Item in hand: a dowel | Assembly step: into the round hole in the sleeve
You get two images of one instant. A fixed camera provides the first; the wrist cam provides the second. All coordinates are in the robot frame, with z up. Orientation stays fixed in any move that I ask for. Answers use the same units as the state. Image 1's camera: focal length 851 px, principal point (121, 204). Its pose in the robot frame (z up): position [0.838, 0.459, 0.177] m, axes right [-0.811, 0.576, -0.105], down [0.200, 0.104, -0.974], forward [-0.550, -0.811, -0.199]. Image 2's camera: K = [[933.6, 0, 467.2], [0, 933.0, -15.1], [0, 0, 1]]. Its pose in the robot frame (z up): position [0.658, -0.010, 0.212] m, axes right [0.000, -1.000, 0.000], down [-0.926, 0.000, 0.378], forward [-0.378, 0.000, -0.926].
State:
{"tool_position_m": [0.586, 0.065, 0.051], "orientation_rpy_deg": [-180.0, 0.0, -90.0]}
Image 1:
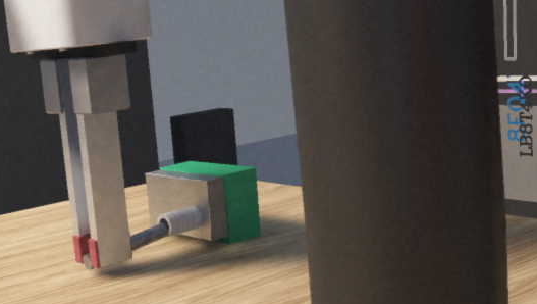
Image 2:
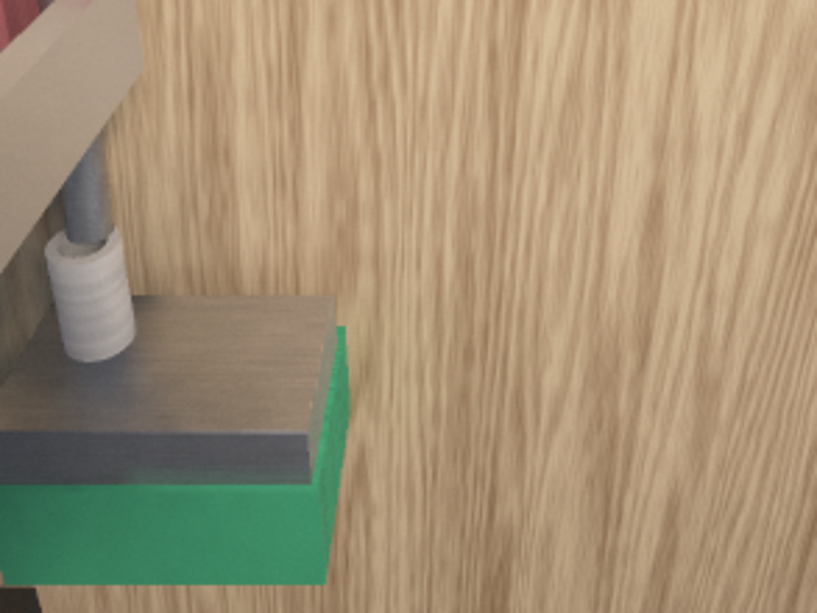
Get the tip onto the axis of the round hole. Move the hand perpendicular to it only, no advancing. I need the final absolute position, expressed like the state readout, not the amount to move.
[0.586, 0.066, 0.054]
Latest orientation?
[-180.0, 0.0, -90.0]
